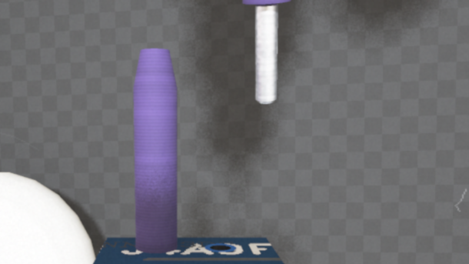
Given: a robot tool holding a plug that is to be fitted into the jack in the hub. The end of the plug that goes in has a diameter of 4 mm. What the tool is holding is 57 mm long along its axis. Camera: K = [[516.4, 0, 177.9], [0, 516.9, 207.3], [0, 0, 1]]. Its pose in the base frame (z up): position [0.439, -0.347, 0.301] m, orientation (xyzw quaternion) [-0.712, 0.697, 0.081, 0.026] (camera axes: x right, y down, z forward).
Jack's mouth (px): x=220, y=247
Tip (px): x=266, y=101
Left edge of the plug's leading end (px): x=258, y=102
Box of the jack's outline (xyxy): [209, 245, 231, 250]
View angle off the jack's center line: 75 degrees
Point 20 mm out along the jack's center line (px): x=222, y=150
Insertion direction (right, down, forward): [0.00, 0.98, 0.18]
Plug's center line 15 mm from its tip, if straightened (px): x=268, y=19
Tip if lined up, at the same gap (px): x=222, y=101
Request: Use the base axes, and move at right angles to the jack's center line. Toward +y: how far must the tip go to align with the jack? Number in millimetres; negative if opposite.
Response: +8.3
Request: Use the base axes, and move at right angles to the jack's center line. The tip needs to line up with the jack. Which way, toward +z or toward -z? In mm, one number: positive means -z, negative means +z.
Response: +0.1
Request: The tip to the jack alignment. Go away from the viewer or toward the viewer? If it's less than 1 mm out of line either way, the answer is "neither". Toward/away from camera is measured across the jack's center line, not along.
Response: neither
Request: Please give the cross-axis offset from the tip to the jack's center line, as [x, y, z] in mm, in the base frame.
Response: [0.0, 8.3, -0.1]
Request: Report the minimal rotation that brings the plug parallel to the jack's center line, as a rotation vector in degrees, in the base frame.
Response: [0, 16, -2]
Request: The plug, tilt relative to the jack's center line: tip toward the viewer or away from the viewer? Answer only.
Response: Away
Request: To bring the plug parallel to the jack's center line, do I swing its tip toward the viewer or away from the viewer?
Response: Toward
